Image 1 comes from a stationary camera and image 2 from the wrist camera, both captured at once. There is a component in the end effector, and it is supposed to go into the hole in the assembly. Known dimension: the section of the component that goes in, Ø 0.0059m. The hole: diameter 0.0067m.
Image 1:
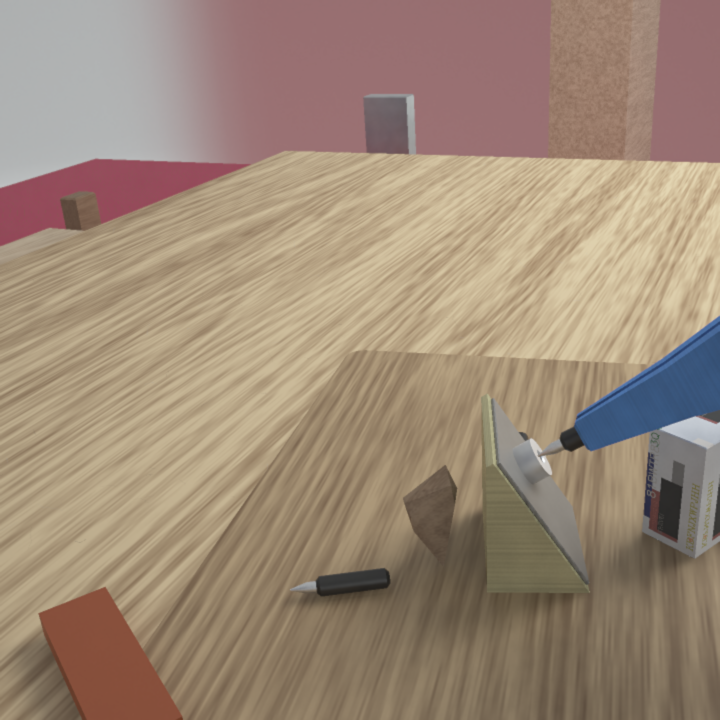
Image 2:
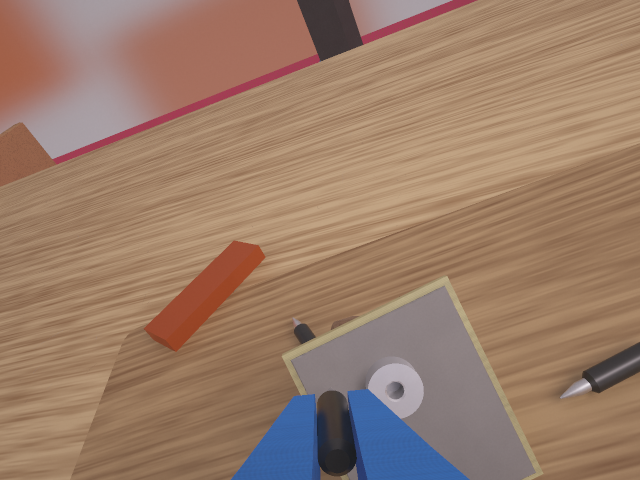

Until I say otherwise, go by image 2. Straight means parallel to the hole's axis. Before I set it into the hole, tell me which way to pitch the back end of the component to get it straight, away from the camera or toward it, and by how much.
Toward the camera by 2°

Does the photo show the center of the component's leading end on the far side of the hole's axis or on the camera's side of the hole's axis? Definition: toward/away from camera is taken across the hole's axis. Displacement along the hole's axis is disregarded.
Camera's side

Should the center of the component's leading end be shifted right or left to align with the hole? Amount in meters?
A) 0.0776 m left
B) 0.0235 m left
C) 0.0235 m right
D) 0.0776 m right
C

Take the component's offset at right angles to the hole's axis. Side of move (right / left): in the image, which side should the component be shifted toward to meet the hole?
Right
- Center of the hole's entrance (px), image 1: (540, 456)
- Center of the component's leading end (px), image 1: (538, 456)
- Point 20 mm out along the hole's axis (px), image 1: (574, 438)
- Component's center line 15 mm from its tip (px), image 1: (565, 442)
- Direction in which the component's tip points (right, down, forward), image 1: [-0.83, 0.47, 0.30]
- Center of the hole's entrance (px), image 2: (395, 391)
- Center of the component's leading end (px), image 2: (330, 388)
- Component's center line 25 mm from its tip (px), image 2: (333, 417)
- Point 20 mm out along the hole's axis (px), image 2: (405, 411)
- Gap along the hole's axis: 0.0039 m
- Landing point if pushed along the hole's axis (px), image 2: (330, 385)
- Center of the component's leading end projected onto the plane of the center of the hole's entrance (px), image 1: (531, 459)

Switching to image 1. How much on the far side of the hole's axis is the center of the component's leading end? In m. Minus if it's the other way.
-0.0250
